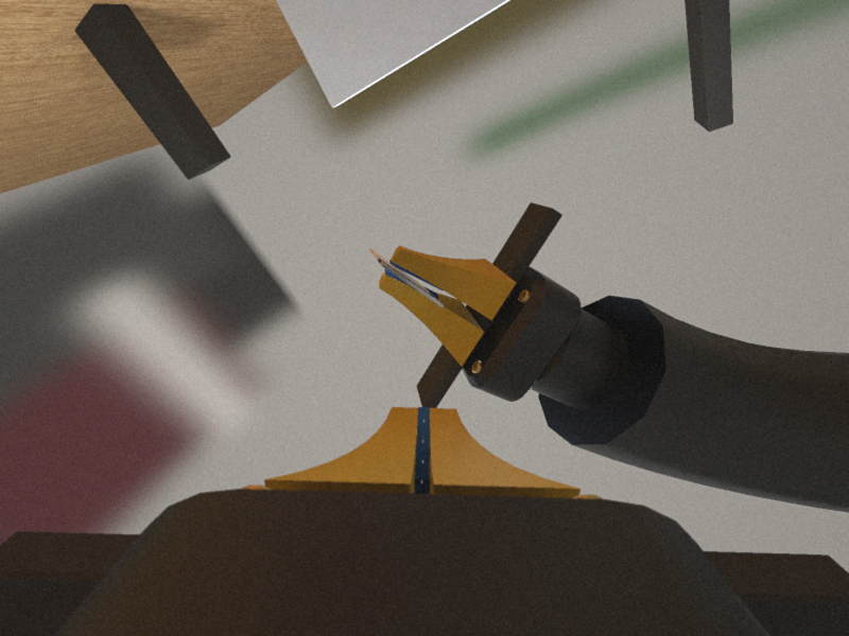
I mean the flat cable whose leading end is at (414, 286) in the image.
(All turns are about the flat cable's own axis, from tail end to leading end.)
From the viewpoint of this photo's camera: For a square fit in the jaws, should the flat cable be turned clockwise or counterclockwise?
counterclockwise

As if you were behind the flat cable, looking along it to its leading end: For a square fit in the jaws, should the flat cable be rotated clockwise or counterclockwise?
clockwise
